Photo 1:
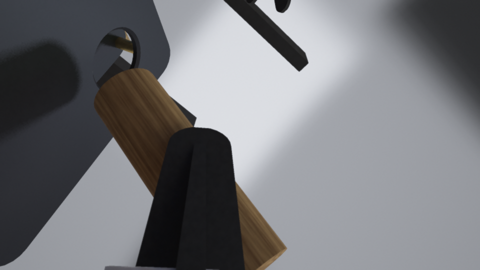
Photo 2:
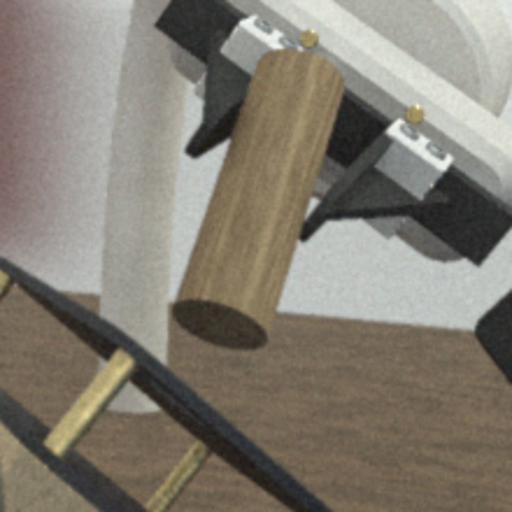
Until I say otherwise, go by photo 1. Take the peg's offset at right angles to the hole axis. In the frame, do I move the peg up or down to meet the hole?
up
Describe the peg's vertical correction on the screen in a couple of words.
Move it up
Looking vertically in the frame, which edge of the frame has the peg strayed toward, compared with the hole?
The bottom edge
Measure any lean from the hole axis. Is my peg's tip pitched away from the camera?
Yes.
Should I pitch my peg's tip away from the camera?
No.
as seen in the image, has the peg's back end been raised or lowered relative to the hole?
it's been lowered.
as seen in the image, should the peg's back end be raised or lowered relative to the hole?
it should be raised.
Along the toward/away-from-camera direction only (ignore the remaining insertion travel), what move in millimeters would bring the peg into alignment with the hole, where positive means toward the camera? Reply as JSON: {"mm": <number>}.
{"mm": -12}
